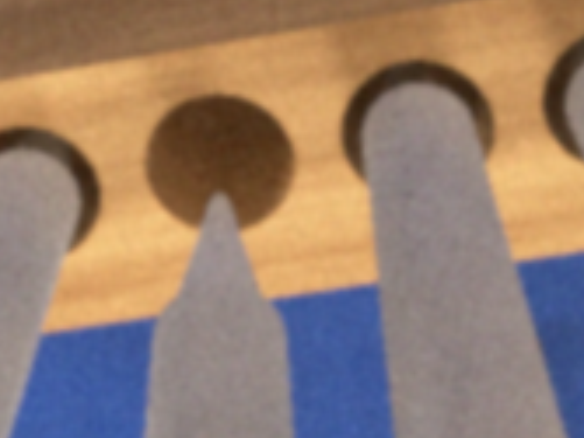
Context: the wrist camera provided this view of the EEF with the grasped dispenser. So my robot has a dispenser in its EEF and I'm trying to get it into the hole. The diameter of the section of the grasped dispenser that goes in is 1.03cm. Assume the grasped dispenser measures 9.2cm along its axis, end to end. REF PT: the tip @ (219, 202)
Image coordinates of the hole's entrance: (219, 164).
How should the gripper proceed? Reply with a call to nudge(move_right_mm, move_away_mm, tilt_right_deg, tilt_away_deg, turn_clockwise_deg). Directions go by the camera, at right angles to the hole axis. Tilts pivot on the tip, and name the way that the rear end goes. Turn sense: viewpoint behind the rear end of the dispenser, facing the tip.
nudge(-0.5, -2.7, -3, -1, 0)
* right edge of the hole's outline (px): (295, 173)
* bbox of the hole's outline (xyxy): [144, 93, 295, 233]
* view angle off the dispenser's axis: 29°
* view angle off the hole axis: 26°
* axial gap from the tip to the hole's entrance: 0.0039 m
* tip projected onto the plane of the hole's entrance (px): (221, 186)
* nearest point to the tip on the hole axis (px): (217, 180)
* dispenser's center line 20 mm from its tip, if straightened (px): (209, 298)
